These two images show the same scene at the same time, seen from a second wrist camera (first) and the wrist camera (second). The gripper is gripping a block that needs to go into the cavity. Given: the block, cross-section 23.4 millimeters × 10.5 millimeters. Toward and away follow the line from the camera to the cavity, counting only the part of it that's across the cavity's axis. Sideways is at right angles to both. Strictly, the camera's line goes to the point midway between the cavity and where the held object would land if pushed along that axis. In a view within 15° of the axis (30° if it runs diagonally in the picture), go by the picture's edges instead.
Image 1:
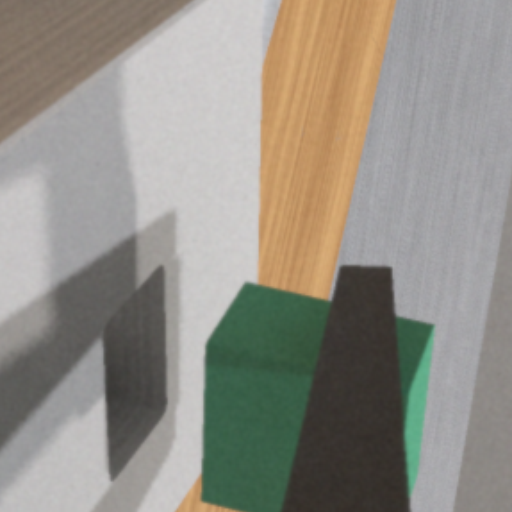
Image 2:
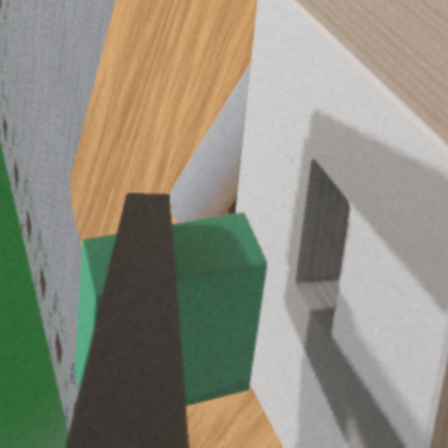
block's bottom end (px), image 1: (224, 390)
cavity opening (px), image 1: (137, 372)
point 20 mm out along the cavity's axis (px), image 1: (286, 422)
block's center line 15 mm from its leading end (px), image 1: (347, 420)
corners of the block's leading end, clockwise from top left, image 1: (246, 278), (240, 431), (200, 504), (204, 343)
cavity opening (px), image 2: (321, 247)
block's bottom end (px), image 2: (246, 300)
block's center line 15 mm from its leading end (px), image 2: (142, 322)
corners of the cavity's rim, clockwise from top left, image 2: (311, 155), (351, 203), (330, 340), (294, 285)
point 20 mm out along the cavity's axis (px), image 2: (197, 283)
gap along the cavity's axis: 12.9 mm
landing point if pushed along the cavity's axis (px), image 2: (323, 276)
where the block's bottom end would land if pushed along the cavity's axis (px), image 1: (126, 358)
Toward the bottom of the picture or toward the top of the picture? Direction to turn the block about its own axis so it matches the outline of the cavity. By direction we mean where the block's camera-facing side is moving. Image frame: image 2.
up
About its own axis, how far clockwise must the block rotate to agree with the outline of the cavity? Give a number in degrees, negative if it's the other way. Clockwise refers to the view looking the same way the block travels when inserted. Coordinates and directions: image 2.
-2
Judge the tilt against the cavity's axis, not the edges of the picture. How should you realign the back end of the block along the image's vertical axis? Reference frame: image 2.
Tilt it down
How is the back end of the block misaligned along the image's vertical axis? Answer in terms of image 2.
Tilted up
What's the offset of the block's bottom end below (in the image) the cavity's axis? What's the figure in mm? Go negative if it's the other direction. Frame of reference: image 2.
4.0
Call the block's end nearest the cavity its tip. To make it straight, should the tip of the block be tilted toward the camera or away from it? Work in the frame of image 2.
The tip should be tilted 4° away from the camera.
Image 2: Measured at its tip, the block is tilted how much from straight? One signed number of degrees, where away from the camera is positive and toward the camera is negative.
-4°
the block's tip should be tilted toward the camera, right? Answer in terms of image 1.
no
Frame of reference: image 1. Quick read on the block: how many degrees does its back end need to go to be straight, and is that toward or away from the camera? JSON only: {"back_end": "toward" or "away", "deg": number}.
{"back_end": "toward", "deg": 4}
